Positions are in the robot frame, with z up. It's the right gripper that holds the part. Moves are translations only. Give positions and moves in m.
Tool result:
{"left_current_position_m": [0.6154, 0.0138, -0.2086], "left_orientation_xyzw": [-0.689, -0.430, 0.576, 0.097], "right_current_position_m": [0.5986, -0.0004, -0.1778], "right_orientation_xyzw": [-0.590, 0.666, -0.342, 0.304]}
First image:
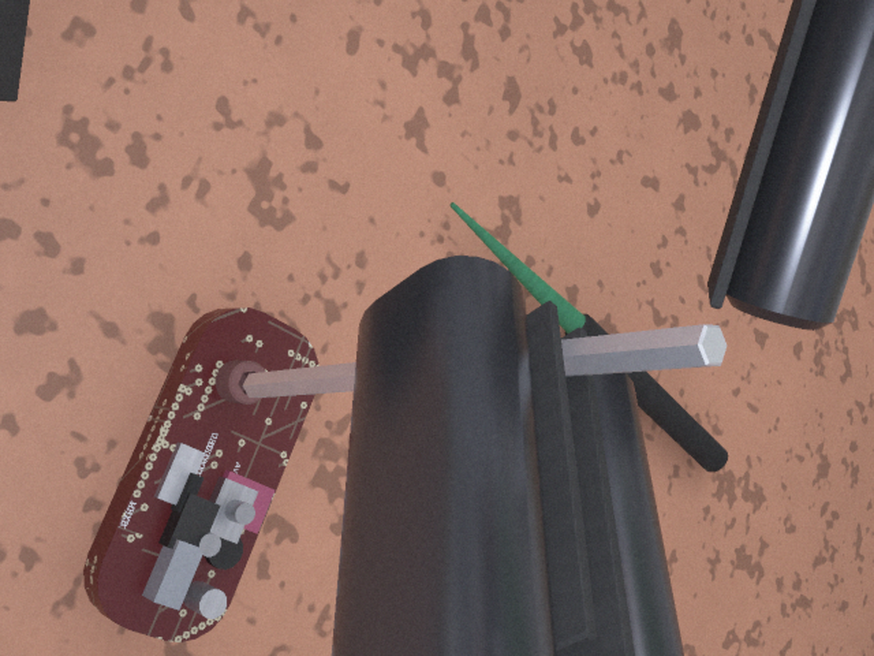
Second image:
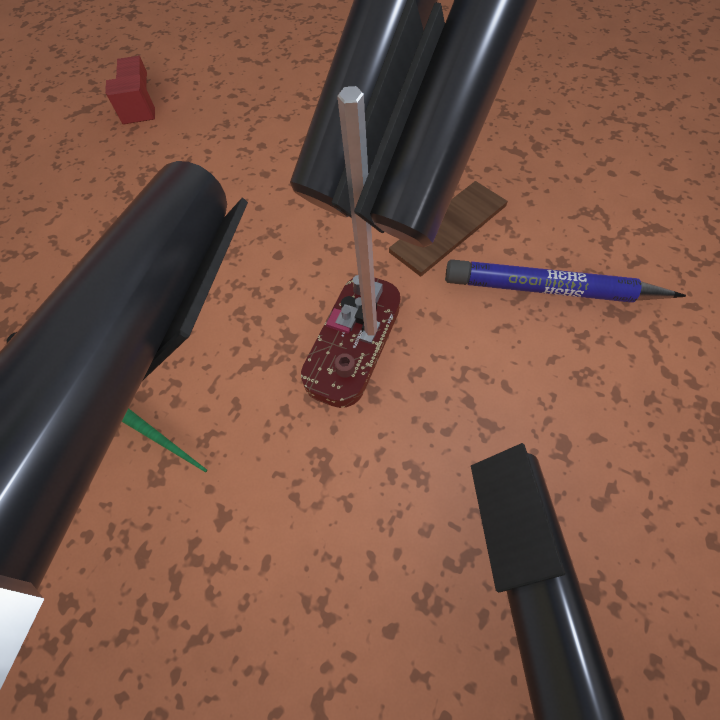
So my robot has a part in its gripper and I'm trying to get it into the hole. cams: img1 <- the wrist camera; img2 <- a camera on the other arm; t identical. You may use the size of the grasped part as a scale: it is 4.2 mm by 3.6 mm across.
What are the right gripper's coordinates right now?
[0.5986, -0.0004, -0.1778]

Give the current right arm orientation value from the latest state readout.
[-0.590, 0.666, -0.342, 0.304]
